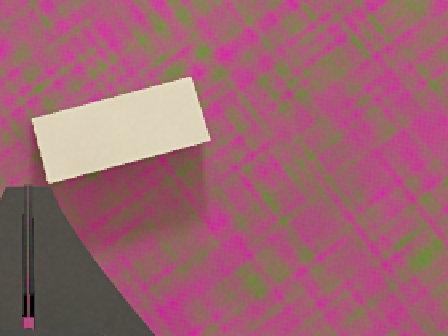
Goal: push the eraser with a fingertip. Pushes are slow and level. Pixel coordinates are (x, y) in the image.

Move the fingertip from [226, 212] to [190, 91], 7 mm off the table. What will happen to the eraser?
It slides, and turns counterclockwise by about 30° (seen from above).
